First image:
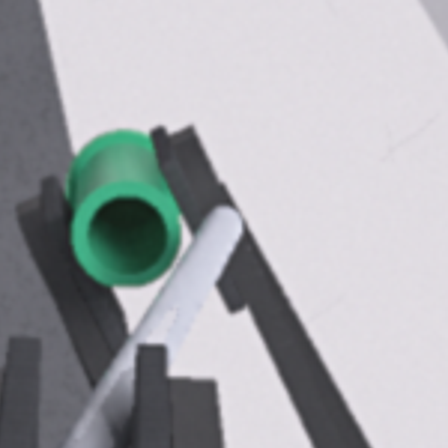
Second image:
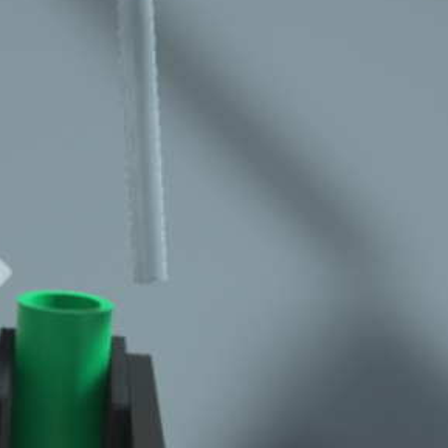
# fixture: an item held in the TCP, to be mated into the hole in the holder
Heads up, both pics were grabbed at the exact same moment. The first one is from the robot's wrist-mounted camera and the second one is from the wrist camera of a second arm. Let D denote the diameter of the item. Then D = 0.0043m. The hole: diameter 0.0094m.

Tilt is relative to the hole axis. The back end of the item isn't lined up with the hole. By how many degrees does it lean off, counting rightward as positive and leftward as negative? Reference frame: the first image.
-9°

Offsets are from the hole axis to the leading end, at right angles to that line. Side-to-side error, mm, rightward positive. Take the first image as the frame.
10.9 mm

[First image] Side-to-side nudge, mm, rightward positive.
-10.9 mm

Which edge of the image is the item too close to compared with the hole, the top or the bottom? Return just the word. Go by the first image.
top

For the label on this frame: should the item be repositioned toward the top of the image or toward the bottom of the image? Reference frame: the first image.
Bottom

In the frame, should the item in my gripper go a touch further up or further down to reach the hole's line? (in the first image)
down
